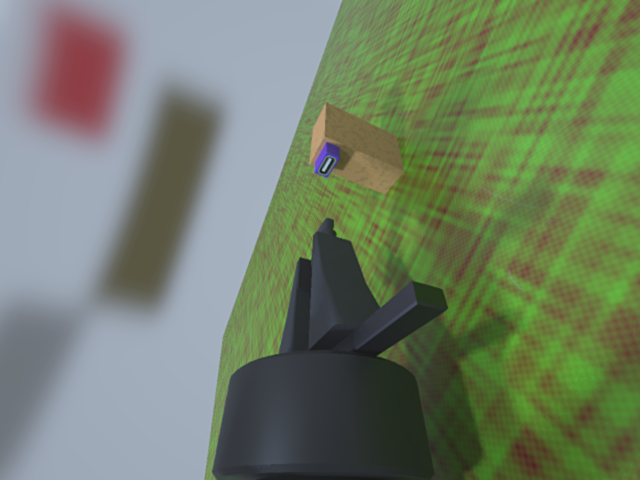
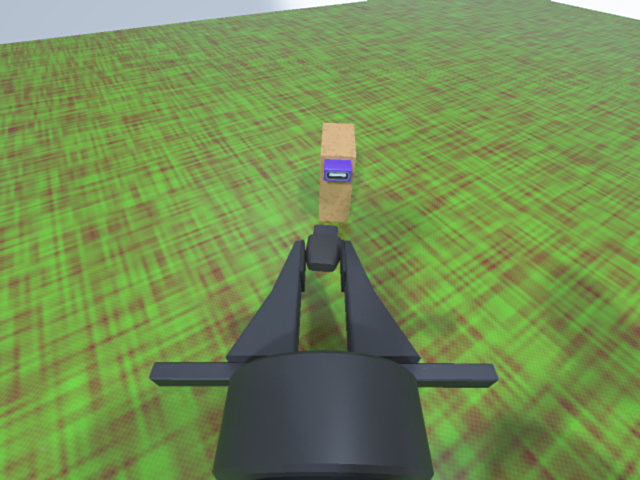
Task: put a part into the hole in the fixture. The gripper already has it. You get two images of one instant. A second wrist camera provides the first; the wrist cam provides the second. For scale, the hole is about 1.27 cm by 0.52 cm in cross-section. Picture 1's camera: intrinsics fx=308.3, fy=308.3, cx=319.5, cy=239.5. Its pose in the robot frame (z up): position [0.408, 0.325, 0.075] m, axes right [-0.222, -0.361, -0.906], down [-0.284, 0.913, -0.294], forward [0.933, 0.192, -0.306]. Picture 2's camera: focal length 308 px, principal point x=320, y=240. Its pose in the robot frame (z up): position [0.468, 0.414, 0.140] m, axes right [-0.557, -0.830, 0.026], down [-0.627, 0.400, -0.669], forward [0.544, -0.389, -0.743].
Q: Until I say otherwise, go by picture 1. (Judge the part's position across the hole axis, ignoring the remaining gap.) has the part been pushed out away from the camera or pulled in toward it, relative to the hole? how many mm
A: pushed out away from the camera, 6 mm
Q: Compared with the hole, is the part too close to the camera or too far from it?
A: Too far
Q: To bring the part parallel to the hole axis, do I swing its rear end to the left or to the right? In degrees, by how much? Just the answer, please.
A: right, 3 degrees
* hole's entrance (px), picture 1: x=326, y=165
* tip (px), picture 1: x=325, y=225
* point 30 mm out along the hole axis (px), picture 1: x=325, y=201
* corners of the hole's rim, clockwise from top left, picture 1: x=327, y=155, x=335, y=159, x=326, y=175, x=318, y=172
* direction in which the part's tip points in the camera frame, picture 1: [0.08, -0.80, 0.60]
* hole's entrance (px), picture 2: x=337, y=175
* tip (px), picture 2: x=326, y=228
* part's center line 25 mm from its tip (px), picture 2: x=321, y=265
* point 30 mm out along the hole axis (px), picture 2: x=337, y=209
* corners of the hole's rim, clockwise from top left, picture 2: x=327, y=171, x=348, y=172, x=347, y=179, x=326, y=178
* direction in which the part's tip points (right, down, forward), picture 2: [0.10, -0.72, 0.68]
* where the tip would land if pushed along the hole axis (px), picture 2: x=328, y=179
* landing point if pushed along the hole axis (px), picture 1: x=327, y=174
